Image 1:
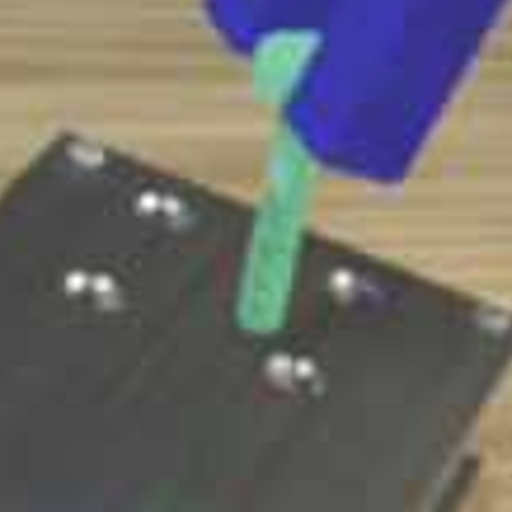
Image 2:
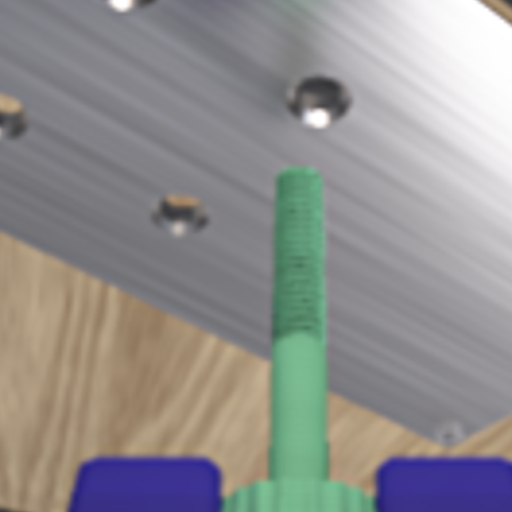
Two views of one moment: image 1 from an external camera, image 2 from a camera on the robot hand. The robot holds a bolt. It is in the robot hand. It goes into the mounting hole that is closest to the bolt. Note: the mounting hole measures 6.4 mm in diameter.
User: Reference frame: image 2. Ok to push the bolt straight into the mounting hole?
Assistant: Not yet. Tilt the bolt's rear end 6° closer to the camera, pivoting on its tip. Shift the bolt 2.6 mm right and 6.4 mm closer to the camera. Then push it straight in.
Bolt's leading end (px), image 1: (259, 320)
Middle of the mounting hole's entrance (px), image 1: (295, 375)
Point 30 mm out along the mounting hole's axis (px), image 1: (358, 181)
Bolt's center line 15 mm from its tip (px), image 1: (279, 223)
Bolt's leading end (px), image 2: (298, 179)
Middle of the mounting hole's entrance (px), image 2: (318, 100)
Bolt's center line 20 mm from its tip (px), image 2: (298, 345)
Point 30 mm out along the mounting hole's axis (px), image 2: (324, 327)
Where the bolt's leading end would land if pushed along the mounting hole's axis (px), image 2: (298, 136)
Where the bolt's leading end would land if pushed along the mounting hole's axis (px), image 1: (245, 363)
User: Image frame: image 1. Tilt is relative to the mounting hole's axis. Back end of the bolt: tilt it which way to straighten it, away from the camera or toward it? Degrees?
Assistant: Away from the camera, 3°
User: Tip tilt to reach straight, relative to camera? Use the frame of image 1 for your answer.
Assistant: 3° toward the camera.
